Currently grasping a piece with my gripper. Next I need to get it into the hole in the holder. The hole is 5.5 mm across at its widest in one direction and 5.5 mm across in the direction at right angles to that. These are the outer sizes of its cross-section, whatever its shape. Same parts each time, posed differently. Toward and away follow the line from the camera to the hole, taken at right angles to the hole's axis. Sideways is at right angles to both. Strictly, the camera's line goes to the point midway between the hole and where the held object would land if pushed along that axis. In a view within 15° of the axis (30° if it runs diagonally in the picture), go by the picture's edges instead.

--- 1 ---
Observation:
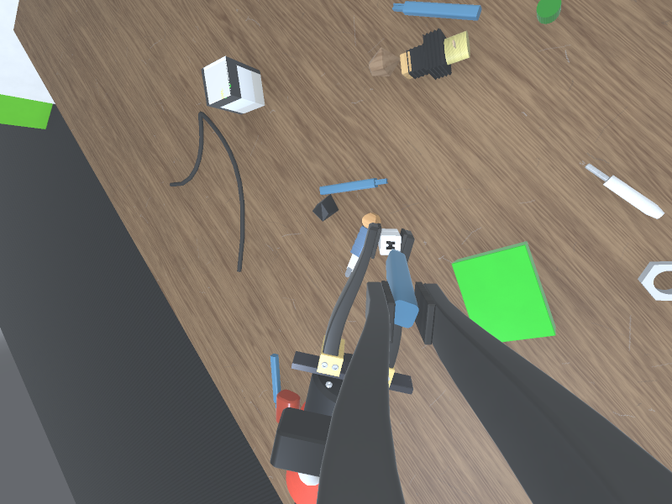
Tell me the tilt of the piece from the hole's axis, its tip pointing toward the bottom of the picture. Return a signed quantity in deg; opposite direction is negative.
0.0
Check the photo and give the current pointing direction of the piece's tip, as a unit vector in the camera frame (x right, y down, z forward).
[0.12, -0.26, 0.96]

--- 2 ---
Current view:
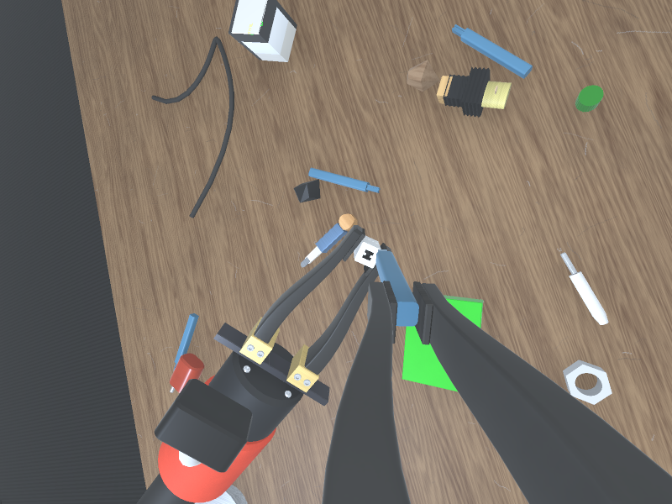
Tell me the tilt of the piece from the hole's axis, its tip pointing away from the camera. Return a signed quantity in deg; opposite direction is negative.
0.0
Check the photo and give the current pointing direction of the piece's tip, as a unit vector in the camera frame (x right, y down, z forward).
[0.03, -0.26, 0.96]

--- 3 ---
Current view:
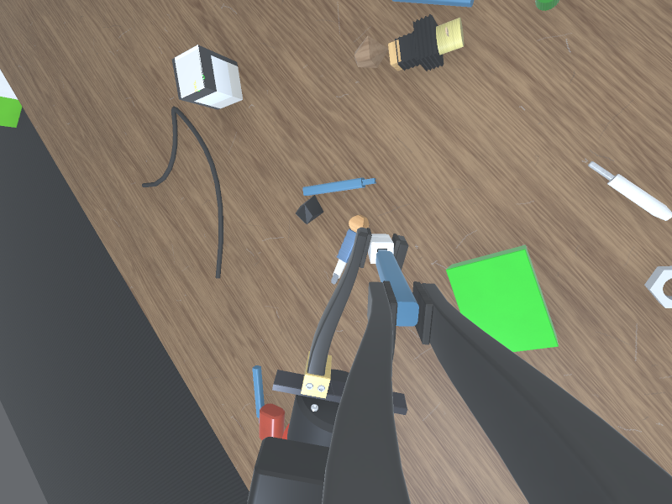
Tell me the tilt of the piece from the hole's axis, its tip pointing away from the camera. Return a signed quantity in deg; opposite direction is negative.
0.0
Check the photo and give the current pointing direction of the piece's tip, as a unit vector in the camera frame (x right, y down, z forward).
[0.03, -0.26, 0.96]

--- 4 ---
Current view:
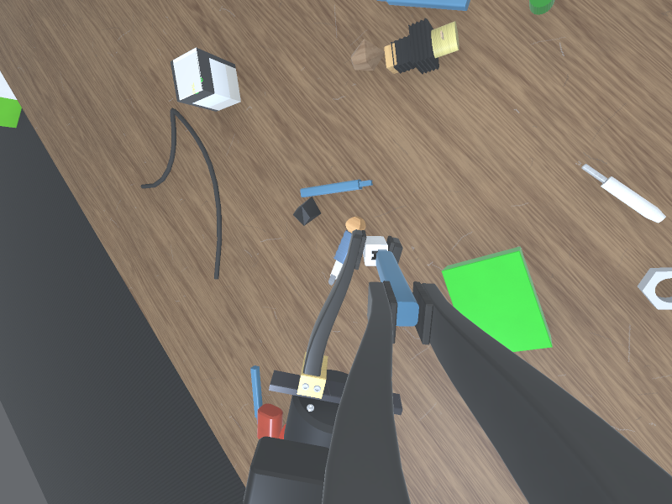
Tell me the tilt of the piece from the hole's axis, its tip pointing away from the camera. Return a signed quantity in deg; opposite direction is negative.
0.0
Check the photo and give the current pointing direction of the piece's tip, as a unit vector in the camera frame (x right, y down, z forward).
[0.03, -0.26, 0.96]

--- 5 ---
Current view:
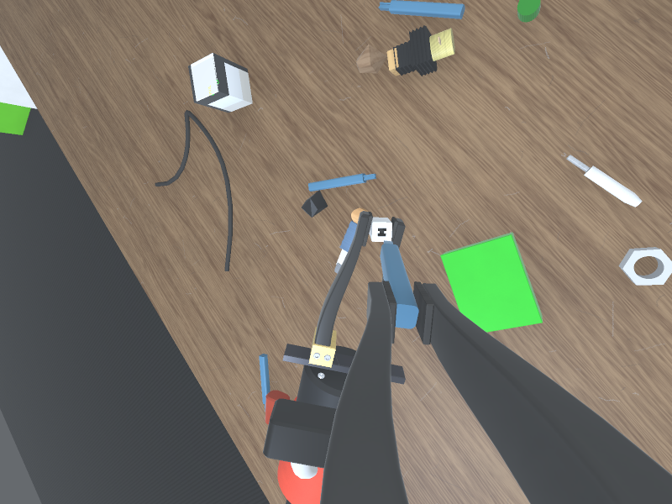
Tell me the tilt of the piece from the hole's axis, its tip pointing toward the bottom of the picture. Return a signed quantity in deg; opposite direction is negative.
-5.7
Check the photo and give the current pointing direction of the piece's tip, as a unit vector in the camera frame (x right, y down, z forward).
[0.06, -0.33, 0.94]
